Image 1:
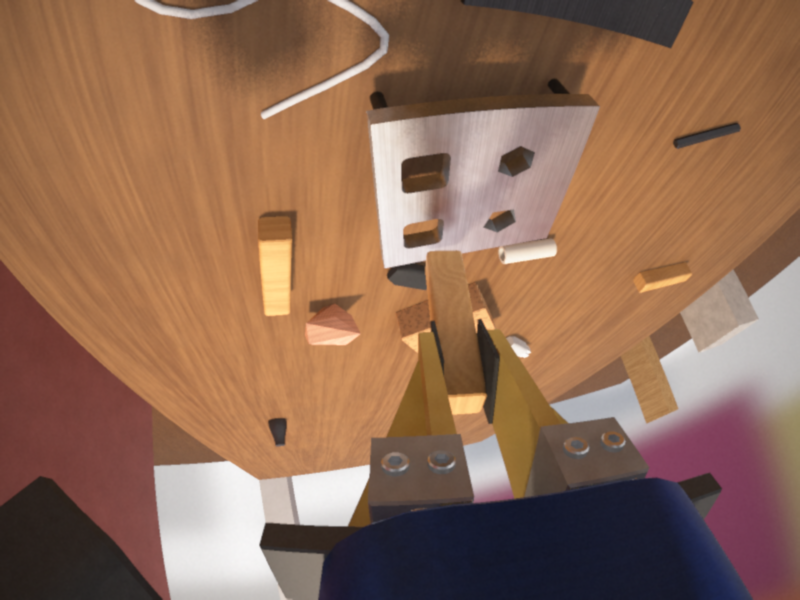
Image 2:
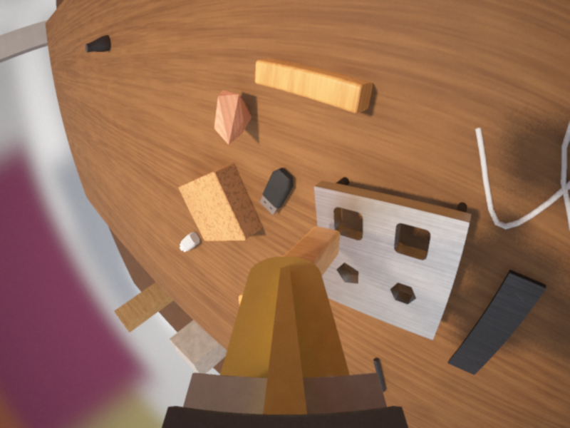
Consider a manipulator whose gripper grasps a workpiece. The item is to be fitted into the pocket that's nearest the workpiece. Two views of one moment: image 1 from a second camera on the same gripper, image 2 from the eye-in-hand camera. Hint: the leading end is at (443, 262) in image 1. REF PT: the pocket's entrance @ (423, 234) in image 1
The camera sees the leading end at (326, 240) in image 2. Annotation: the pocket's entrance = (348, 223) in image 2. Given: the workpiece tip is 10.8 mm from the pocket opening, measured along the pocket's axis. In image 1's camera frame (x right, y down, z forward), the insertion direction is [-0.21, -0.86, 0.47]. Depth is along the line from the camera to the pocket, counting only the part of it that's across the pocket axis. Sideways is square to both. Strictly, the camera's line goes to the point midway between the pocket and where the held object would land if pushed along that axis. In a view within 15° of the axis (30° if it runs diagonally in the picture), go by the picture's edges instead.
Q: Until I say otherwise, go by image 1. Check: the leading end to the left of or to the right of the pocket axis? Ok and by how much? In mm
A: Right, 4.1 mm
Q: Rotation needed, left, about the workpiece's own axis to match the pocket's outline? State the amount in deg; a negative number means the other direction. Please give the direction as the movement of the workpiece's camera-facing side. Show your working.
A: Across its leading end, its midline runs from (427, 262) to (458, 261)
Matched to the pocket, that would run from (427, 263) to (458, 261)
So it's rolled about 2° right
Final answer: +2
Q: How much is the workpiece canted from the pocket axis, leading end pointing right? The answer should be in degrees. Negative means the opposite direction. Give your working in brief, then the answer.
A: Leading end at (443, 262)
50 mm back along its center line: (457, 370)
If it were straight, that would be at (479, 378)
The difference has a component of 18.5 px left
At about 2.93 px/mm, that's 18.5 / 2.93 = 6.3 mm
Its tail end leans asin(6.3 / 50) = 7° that way, so its leading end points right
Final answer: +7
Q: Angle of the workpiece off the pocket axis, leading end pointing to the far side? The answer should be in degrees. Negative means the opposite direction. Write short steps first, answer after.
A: If it were straight, the workpiece would be seen about 59° from end-on
It's seen about 46° from end-on
Its tail end leans 59 - 46 = 13° to the near side, so its leading end points to the far side
Final answer: +13
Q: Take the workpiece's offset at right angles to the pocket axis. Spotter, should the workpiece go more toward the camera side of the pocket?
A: Yes
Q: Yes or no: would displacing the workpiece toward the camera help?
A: Yes
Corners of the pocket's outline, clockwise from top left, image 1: (402, 224), (444, 217), (441, 242), (403, 250)
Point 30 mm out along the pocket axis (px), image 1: (443, 297)
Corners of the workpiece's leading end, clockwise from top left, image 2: (314, 226), (339, 231), (337, 255), (313, 249)
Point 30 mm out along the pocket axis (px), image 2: (314, 257)
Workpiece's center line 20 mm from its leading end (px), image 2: (309, 259)
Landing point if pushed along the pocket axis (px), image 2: (337, 230)
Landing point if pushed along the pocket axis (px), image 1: (436, 241)
